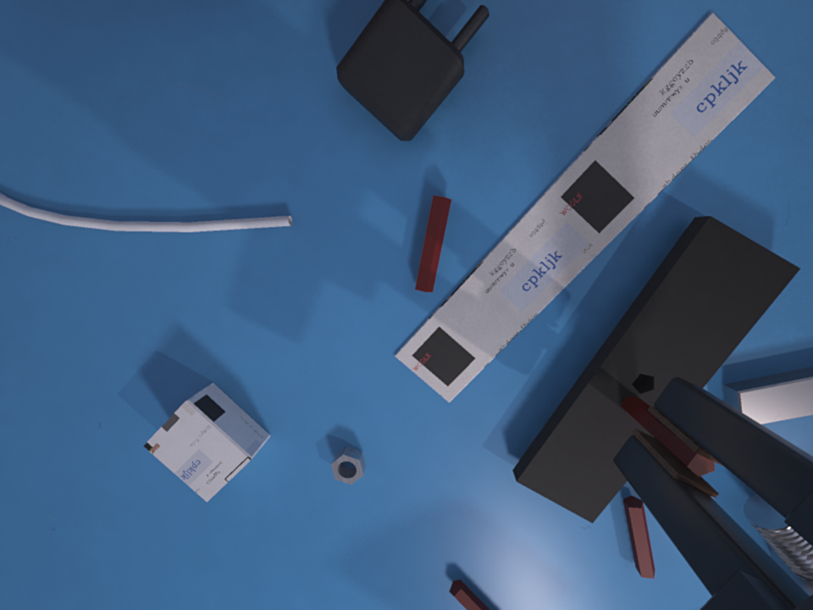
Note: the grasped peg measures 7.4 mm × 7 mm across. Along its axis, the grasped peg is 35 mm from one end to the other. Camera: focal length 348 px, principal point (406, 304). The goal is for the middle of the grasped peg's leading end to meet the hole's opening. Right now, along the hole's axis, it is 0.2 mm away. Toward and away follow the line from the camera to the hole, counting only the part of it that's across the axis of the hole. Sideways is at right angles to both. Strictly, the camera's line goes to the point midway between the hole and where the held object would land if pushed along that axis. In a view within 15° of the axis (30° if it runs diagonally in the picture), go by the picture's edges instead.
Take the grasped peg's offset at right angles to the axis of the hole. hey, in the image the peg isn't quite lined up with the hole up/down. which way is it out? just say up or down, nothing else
down

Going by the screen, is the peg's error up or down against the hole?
The error is down on the screen.

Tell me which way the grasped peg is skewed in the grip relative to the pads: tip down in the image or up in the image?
down

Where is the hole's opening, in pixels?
(644, 383)

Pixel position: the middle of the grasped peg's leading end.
(631, 404)

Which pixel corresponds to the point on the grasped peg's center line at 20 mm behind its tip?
(665, 434)

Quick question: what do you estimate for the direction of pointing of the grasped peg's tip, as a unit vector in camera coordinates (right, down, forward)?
[0.08, -0.19, 0.98]

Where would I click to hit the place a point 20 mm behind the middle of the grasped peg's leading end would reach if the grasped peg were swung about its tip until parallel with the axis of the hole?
(665, 434)

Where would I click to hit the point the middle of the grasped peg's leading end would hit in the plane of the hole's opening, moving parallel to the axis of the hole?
(631, 404)

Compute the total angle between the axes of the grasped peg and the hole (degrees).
0°
